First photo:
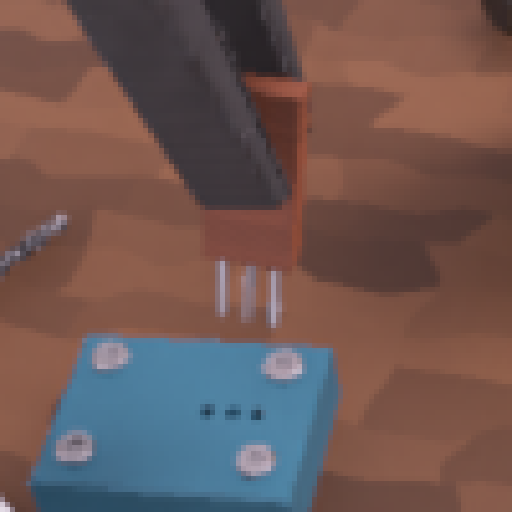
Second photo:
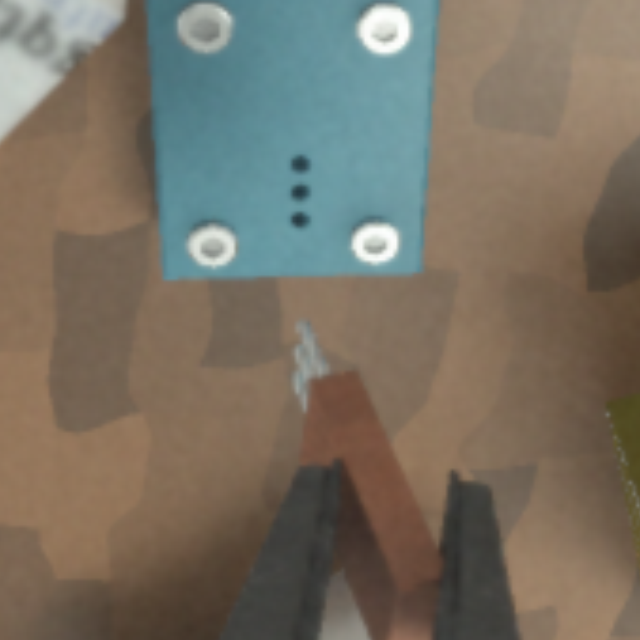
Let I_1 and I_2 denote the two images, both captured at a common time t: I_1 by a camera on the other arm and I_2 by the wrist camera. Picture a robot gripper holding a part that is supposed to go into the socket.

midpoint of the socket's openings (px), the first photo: [231, 412]
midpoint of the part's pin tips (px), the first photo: [247, 317]
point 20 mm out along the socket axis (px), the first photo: [206, 305]
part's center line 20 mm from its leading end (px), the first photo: [254, 178]
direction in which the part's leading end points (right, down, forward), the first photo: [-0.10, 0.81, 0.57]
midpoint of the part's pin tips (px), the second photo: [299, 350]
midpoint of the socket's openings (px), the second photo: [300, 193]
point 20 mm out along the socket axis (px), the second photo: [311, 306]
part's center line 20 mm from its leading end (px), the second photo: [365, 507]
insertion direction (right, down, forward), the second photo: [-0.16, -0.59, 0.79]
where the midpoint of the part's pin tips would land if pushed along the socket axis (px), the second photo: [290, 238]
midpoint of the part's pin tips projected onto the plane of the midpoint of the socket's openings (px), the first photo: [270, 420]
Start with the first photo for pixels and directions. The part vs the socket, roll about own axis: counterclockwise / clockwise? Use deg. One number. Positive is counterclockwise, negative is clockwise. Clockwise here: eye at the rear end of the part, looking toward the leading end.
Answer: -3
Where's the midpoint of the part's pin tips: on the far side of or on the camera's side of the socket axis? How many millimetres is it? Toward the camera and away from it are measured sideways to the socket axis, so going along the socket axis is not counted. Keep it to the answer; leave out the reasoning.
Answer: 3.2 mm to the camera's side
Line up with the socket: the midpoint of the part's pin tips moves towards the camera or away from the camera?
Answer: away
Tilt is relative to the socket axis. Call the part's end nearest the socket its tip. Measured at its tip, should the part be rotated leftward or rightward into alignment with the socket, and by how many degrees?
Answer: Rightward, 13°
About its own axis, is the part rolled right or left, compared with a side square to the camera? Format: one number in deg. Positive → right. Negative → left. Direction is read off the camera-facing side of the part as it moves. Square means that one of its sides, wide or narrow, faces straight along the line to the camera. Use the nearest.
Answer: -16
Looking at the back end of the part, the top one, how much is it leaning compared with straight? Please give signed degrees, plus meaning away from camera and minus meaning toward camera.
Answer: +10°
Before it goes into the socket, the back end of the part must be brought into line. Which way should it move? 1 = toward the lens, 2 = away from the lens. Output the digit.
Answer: 1
